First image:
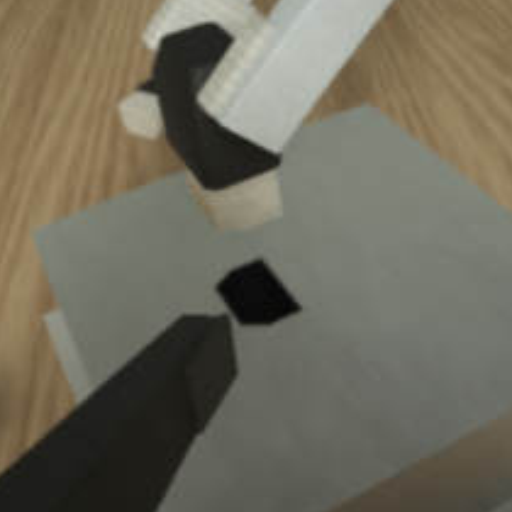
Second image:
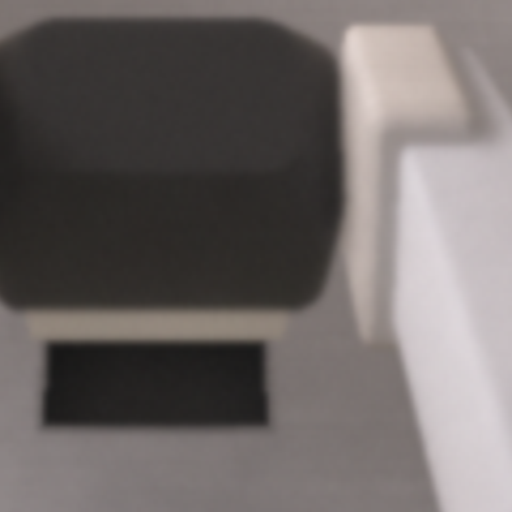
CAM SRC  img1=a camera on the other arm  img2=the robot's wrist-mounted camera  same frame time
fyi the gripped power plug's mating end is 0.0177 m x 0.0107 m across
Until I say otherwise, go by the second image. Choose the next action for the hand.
It's lined up and straight, so guide it straight in.
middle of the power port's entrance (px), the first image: (254, 294)
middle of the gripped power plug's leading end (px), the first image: (232, 202)
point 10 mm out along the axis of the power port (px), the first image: (245, 252)
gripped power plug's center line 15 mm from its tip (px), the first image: (217, 126)
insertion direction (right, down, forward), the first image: [0.03, 0.78, 0.63]
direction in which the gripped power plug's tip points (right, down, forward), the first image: [0.03, 0.78, 0.63]
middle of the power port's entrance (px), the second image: (155, 357)
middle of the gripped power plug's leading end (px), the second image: (157, 268)
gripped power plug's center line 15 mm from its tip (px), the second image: (157, 189)
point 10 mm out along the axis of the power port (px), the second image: (155, 319)
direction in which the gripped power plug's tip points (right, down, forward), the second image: [0.00, 0.44, 0.90]
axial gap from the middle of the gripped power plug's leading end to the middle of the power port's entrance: 21.1 mm
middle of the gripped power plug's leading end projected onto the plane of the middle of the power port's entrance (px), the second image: (157, 355)
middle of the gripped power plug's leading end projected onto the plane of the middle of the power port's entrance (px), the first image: (253, 294)
